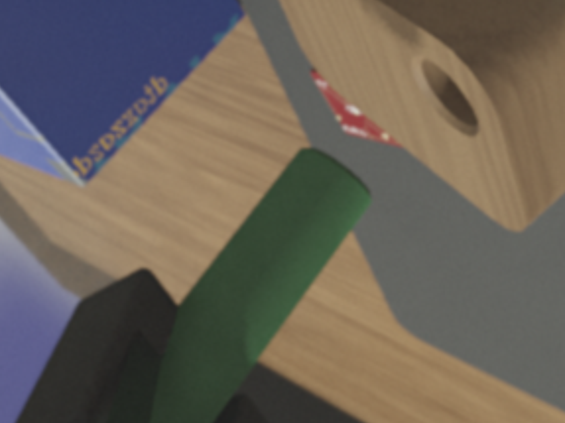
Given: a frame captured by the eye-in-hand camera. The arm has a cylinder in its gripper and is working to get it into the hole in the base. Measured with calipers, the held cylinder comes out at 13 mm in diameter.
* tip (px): (338,171)
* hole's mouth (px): (444,96)
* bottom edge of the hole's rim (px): (471,130)
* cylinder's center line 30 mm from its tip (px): (205,349)
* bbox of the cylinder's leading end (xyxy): [307, 147, 370, 196]
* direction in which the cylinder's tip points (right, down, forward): [0.57, -0.73, 0.37]
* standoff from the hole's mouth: 21.6 mm
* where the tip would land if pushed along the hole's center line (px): (447,83)

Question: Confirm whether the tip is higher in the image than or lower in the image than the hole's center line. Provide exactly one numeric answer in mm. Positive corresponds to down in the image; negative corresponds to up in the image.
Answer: -1.2

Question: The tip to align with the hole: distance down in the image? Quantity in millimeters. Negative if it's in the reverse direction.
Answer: 1.2

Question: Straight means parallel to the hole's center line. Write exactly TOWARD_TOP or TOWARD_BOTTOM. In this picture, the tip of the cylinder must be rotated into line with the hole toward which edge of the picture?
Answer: TOWARD_BOTTOM

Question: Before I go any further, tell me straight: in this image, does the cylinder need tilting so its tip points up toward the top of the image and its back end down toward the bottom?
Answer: No

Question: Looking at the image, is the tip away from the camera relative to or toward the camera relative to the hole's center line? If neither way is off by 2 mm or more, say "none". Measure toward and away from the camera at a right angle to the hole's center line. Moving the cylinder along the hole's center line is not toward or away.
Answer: toward

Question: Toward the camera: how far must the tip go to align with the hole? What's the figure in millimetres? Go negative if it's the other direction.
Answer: -4.9
